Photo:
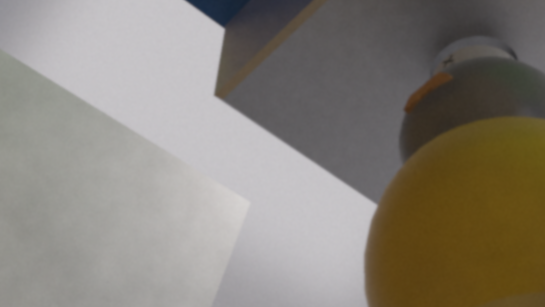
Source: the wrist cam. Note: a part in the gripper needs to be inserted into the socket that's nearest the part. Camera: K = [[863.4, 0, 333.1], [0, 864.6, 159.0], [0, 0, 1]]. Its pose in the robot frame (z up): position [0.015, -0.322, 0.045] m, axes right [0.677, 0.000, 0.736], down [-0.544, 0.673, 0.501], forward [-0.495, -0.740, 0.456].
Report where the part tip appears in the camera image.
(475, 82)
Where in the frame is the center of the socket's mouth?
(474, 73)
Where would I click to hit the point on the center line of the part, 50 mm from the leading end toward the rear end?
(506, 234)
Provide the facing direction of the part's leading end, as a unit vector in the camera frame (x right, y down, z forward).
[0.01, -0.64, 0.77]
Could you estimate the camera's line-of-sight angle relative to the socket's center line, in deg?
38°
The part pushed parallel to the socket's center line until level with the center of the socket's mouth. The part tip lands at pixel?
(472, 66)
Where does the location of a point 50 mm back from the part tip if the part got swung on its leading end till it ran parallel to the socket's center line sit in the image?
(507, 242)
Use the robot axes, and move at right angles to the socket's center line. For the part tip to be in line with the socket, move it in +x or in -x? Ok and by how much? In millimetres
-x, 1.0 mm
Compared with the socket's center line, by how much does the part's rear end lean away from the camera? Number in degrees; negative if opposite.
-3
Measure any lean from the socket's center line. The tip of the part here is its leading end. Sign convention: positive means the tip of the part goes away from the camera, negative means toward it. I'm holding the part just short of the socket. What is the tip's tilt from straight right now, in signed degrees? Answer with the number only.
3
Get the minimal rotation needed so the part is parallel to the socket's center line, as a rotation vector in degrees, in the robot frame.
[2, 0, 1]
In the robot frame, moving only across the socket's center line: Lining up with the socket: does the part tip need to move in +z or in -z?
+z
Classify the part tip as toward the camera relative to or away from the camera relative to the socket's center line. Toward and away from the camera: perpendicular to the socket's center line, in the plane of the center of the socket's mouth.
toward
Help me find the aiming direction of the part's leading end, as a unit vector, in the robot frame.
[-0.03, -1.00, 0.04]
